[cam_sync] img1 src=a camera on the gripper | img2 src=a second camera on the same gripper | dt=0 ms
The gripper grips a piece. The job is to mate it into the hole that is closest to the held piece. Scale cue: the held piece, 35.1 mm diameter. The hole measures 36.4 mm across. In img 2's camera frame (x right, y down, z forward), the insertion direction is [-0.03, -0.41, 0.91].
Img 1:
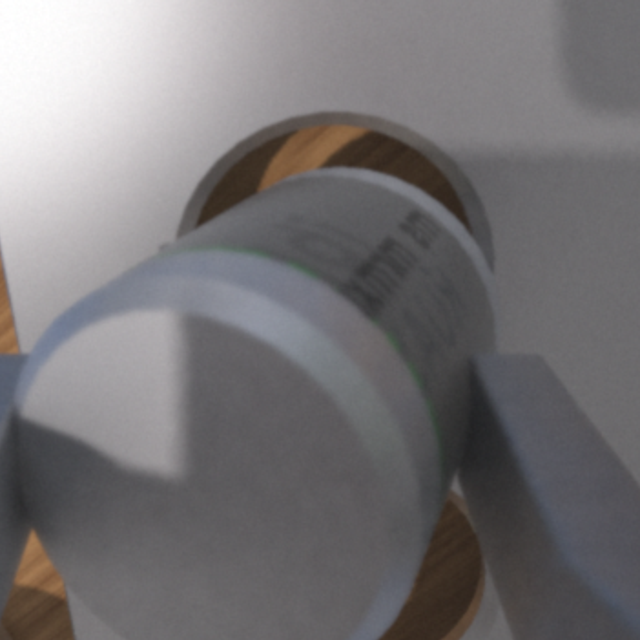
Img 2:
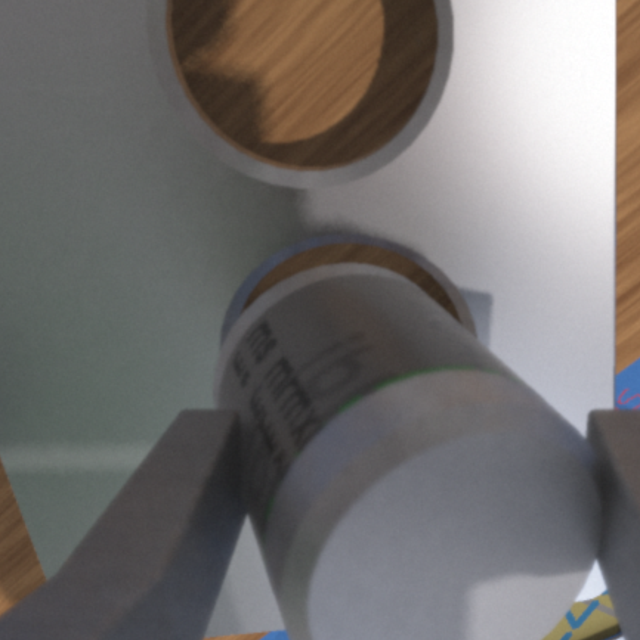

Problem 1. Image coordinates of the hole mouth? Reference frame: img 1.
(332, 272)

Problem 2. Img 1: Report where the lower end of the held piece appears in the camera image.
(351, 311)

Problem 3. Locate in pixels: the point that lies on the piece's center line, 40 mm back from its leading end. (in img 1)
(213, 474)

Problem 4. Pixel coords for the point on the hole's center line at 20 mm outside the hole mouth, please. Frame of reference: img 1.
(342, 333)

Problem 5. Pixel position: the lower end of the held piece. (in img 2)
(334, 374)

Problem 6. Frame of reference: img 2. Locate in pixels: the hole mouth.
(350, 358)

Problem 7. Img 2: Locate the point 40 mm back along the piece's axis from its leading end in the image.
(445, 543)

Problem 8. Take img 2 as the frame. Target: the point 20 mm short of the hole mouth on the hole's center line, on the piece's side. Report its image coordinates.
(342, 423)

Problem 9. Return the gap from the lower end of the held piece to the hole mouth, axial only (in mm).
9.0 mm

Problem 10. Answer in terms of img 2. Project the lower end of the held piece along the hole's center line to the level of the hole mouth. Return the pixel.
(338, 347)

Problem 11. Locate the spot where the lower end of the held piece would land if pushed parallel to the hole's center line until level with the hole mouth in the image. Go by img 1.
(346, 285)

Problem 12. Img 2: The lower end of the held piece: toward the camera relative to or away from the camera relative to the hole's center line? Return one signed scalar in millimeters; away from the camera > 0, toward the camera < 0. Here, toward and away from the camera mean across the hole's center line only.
-1.5

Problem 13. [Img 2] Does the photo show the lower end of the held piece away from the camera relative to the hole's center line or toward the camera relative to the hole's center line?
toward

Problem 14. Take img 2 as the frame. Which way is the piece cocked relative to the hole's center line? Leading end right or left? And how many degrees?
left, 20 degrees

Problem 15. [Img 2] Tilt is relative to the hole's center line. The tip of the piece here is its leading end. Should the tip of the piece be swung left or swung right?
It should be swung right.
